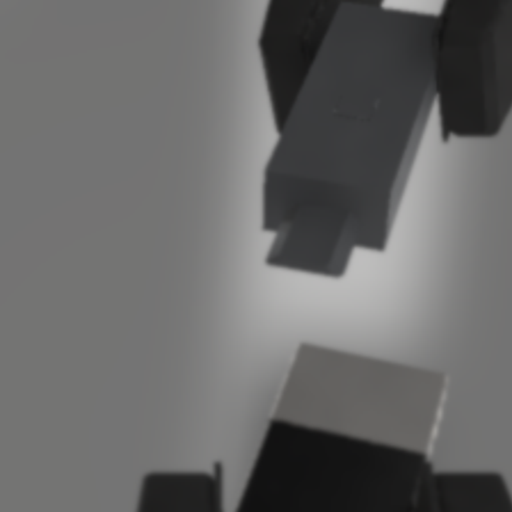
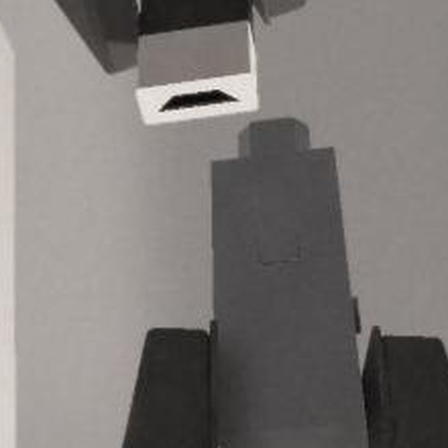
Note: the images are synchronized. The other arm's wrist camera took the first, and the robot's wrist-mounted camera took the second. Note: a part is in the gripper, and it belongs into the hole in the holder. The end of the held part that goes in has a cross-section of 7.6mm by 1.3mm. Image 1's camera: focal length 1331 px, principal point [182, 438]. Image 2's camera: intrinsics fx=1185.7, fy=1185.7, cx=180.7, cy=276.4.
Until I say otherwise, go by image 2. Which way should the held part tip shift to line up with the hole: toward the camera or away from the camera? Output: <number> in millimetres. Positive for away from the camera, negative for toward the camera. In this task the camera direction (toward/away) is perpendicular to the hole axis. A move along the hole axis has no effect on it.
4

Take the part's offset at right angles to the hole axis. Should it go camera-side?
No.

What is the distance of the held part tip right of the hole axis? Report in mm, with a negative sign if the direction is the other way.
8

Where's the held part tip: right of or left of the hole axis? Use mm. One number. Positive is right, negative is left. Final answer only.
8
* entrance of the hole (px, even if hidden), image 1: [369, 380]
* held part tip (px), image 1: [302, 267]
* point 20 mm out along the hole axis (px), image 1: [414, 243]
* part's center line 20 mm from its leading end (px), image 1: [350, 145]
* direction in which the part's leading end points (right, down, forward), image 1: [-0.30, 0.71, -0.64]
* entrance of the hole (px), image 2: [197, 99]
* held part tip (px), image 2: [272, 123]
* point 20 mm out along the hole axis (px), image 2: [196, 226]
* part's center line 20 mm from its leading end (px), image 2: [281, 263]
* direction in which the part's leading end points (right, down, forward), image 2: [0.01, -0.75, 0.66]
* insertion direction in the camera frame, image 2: [0.01, -0.76, 0.65]
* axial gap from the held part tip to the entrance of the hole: 9 mm
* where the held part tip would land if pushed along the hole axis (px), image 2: [268, 67]
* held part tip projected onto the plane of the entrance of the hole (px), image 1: [276, 332]
